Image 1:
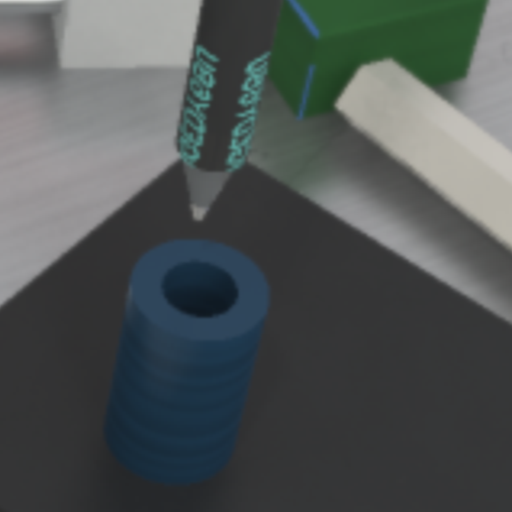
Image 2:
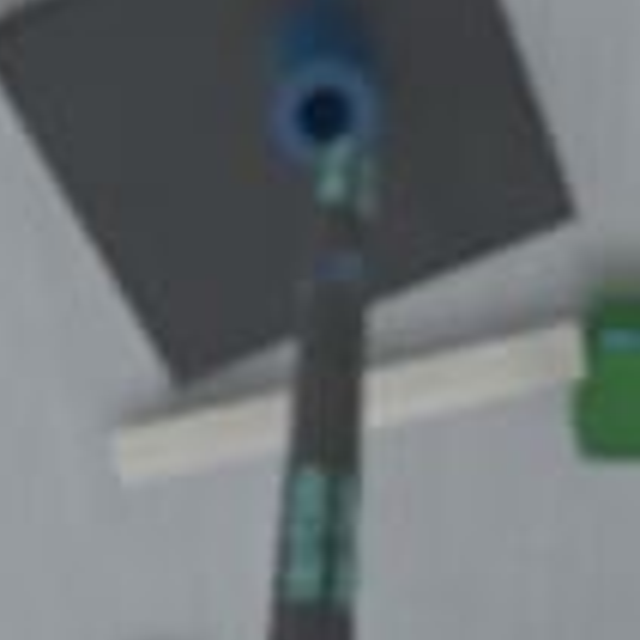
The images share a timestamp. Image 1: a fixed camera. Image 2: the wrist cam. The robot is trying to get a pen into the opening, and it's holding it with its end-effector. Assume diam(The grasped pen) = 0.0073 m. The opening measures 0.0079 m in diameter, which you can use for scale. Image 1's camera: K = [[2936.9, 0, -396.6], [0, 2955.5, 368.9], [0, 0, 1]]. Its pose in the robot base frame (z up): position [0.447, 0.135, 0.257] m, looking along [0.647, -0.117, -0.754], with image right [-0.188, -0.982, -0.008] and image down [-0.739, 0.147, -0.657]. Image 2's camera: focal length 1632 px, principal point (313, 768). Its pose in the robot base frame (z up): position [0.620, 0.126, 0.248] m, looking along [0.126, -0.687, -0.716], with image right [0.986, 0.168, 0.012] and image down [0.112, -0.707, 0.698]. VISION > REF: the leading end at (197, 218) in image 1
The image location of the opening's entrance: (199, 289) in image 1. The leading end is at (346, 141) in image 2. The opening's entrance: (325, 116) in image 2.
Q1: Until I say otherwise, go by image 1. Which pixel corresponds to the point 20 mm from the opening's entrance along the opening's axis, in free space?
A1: (229, 151)

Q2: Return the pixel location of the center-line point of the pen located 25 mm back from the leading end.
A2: (232, 47)

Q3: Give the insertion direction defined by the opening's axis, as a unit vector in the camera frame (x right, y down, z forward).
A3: [0.01, 0.66, 0.75]

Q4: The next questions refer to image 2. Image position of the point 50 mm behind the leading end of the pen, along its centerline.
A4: (333, 321)

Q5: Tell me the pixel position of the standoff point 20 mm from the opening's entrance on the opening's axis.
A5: (327, 183)

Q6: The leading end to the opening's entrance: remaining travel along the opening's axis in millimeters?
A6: 8.1 mm

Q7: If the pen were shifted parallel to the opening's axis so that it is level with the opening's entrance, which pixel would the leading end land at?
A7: (344, 115)

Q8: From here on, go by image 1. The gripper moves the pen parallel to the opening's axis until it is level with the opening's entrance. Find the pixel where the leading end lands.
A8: (186, 272)

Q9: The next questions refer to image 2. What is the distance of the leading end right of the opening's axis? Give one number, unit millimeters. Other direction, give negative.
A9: 2.6

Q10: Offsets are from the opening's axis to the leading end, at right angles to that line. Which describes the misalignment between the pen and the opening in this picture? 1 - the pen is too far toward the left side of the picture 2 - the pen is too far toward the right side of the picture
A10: 2

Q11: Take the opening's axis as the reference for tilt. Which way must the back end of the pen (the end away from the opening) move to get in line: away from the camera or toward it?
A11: Away from the camera

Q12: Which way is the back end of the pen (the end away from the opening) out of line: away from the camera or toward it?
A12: Toward it

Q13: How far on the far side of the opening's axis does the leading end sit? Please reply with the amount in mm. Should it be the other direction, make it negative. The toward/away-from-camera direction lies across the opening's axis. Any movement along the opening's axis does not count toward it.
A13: 0.0

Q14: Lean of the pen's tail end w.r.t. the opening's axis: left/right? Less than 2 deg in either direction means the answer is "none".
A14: left
